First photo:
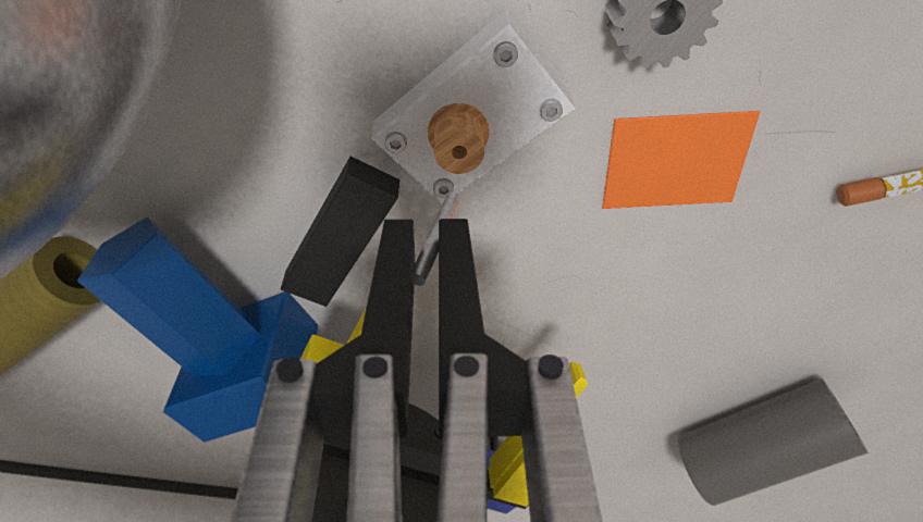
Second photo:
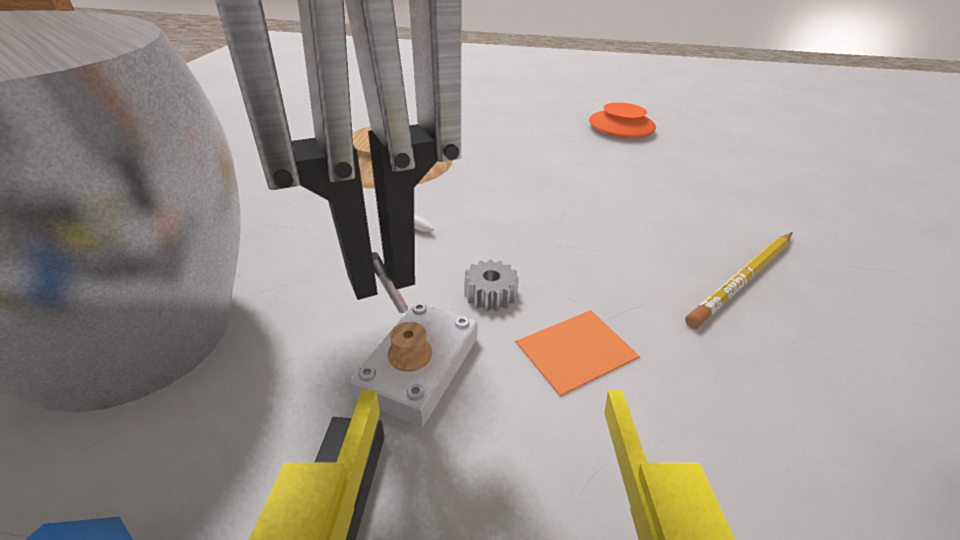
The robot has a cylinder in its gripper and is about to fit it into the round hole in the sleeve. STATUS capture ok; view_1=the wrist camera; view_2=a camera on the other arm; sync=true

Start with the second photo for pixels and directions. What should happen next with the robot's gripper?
Swing the cylinder's rear end 15° to the right and 9° away from the viewer, pivoting on its leading end. Shift the cylinder 0.001 m to the right and 0.004 m away from the viewer. Then push it straight in.
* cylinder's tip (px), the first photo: (453, 199)
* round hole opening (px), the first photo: (459, 152)
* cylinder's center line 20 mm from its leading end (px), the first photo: (430, 249)
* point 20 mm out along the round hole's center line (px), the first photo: (461, 192)
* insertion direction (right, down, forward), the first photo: [-0.03, -0.66, 0.75]
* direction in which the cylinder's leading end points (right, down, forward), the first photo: [0.27, -0.69, 0.67]
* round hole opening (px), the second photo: (408, 334)
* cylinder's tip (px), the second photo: (403, 308)
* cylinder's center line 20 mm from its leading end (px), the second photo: (384, 276)
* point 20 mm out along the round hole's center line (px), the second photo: (404, 297)
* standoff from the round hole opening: 0.018 m
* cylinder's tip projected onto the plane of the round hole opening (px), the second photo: (406, 341)
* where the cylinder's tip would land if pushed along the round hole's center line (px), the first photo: (452, 163)
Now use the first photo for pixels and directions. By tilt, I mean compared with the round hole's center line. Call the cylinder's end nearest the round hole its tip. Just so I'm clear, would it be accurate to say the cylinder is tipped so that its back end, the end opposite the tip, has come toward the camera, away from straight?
No
